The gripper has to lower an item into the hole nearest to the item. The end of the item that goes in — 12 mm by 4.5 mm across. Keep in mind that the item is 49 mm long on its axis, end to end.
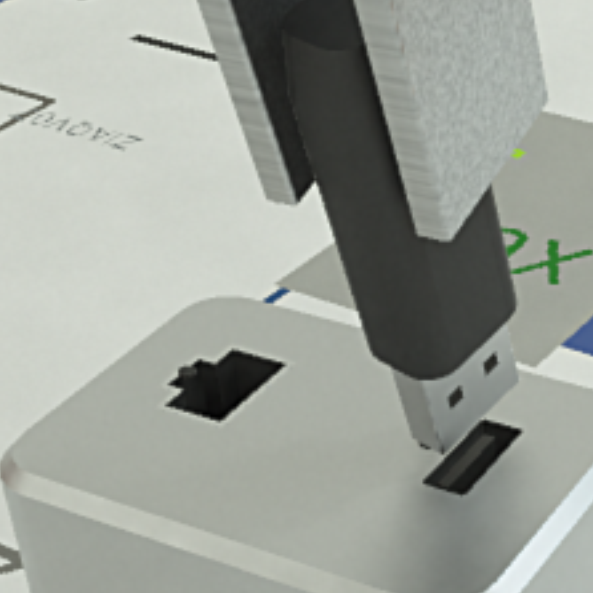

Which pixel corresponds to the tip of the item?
(466, 409)

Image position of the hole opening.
(473, 456)

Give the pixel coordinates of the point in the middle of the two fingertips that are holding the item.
(410, 155)

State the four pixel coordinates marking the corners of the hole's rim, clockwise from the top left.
(482, 418), (524, 430), (464, 496), (420, 483)

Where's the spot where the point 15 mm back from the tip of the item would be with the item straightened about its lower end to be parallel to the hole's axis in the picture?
(458, 281)

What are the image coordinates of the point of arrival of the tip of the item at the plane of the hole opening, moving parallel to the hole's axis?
(468, 438)

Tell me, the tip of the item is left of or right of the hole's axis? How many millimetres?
0.4 mm left

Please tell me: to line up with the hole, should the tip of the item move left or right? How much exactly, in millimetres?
0.4 mm right

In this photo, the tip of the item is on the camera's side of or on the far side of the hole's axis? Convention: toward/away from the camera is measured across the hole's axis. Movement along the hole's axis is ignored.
far side

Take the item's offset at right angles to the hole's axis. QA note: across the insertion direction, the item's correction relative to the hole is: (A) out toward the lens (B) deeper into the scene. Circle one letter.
A

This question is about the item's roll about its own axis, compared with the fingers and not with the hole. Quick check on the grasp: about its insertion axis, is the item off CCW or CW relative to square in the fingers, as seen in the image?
CW

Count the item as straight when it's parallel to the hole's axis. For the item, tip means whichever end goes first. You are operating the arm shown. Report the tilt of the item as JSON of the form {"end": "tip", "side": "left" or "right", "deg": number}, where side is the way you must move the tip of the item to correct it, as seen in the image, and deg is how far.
{"end": "tip", "side": "left", "deg": 8}

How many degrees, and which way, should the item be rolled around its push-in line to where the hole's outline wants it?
13° counterclockwise.

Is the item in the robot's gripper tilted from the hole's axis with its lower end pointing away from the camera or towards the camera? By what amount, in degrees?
13° away

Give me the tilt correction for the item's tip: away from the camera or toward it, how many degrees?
Toward the camera, 13°
